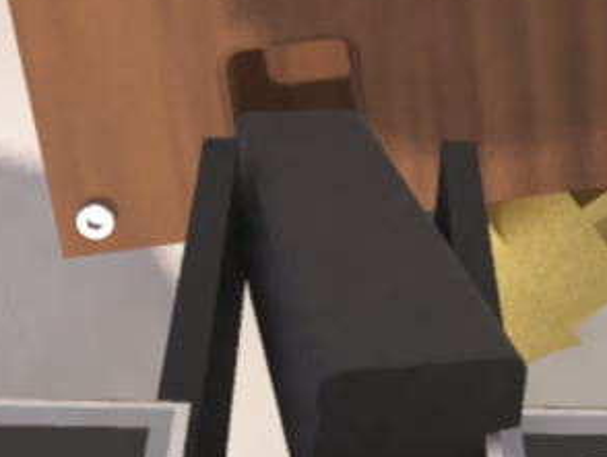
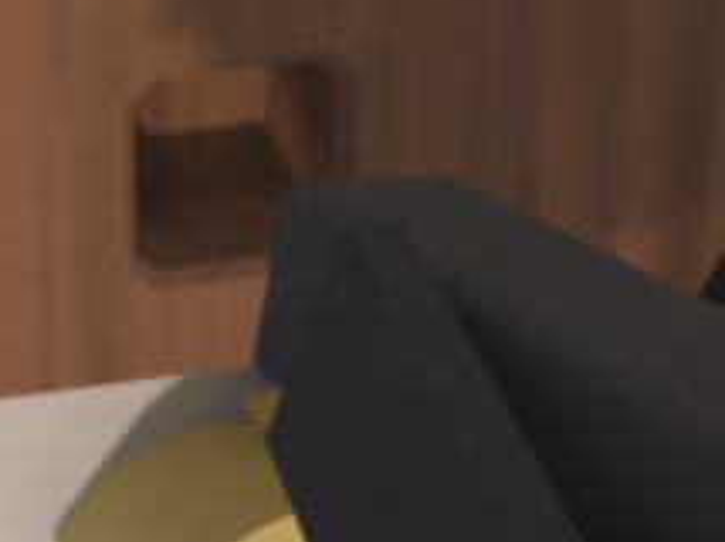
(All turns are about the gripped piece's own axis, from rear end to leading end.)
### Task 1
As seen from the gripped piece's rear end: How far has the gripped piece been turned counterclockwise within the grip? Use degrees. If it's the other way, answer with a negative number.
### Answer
-3

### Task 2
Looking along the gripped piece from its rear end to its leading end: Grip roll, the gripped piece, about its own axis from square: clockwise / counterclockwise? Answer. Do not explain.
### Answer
clockwise

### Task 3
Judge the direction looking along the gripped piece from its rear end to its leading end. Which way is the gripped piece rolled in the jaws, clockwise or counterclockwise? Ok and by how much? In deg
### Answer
3° clockwise

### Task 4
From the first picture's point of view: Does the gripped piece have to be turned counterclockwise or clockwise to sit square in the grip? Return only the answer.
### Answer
counterclockwise
